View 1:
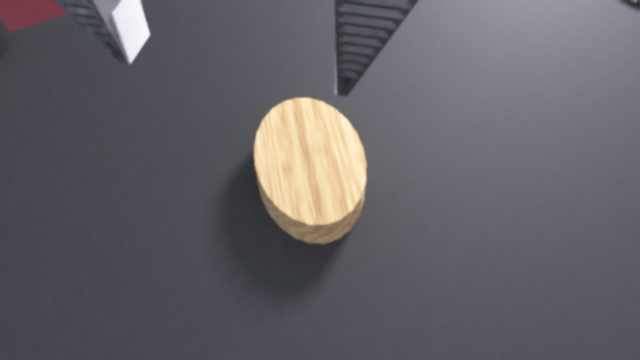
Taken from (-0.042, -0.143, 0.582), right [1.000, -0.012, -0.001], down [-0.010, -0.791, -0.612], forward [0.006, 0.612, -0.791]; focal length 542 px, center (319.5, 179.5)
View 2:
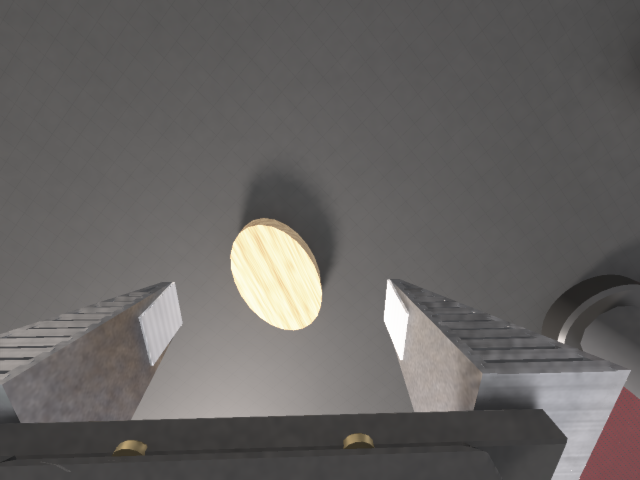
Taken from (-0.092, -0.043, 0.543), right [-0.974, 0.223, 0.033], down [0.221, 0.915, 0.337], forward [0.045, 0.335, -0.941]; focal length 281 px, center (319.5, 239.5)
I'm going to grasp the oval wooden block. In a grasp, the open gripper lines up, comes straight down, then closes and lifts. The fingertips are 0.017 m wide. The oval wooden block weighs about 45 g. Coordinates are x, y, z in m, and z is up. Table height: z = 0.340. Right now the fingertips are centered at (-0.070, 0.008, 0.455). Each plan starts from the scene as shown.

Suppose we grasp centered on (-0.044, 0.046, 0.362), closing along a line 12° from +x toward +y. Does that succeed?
No.

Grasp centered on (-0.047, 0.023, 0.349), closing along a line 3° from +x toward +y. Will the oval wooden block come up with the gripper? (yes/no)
yes

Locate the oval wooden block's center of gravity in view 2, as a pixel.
(278, 275)

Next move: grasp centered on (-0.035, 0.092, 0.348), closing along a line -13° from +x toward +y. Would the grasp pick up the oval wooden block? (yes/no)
no

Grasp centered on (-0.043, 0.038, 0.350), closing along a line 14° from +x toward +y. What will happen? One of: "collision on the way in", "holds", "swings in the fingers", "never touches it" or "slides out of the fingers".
holds

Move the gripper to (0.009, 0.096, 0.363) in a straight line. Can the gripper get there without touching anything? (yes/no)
yes

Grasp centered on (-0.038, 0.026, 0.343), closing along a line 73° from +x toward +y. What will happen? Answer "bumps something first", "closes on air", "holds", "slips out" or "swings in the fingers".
bumps something first

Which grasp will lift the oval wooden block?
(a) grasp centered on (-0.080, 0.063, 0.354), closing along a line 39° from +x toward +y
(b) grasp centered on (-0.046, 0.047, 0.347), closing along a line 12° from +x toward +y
(b)

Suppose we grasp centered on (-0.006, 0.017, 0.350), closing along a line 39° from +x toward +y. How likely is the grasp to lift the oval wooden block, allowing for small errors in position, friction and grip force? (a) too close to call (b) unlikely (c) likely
b

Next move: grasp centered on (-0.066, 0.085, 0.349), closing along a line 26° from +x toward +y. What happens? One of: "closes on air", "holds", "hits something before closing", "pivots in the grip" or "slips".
slips

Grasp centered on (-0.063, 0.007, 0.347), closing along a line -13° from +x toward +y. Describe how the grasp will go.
A finger catches its edge, and pushes it aside.

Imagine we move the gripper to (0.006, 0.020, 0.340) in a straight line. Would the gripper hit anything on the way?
Yes.

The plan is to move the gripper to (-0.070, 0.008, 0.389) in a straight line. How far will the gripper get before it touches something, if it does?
All the way
